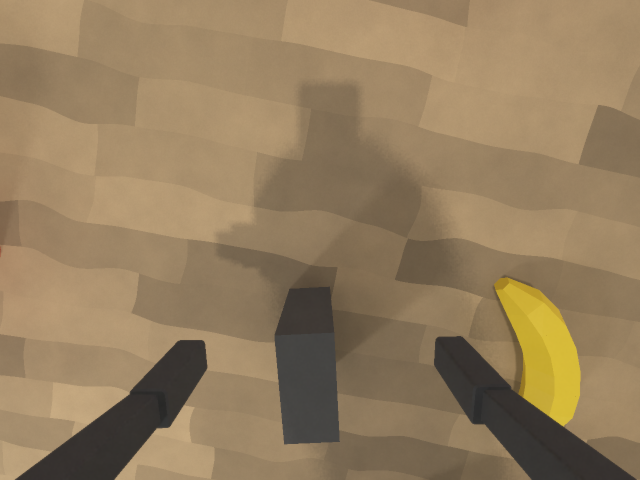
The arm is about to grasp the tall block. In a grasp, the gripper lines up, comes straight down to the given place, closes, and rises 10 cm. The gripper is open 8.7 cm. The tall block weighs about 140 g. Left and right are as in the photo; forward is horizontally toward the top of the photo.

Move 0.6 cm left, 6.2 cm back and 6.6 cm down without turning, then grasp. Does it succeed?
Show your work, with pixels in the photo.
Open fingertips: (245, 382) and (378, 381)
Their height above the table: 4.3 cm
Way in: clear.
The fingers overlap it by 2.8 cm from their tips.
Width at the pads: 3.1 cm
Once gripped, the pads press on it head-on.
Weight: about 140 g
Center of mass: (310, 353), 1.6 cm horizontally from the middle of where it's gripped
The pads can hold that.
Answer: Yes

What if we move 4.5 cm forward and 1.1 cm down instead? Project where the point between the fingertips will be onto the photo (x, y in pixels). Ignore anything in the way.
(320, 233)

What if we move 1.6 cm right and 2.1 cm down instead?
(355, 327)

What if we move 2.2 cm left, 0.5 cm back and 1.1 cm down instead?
(269, 349)
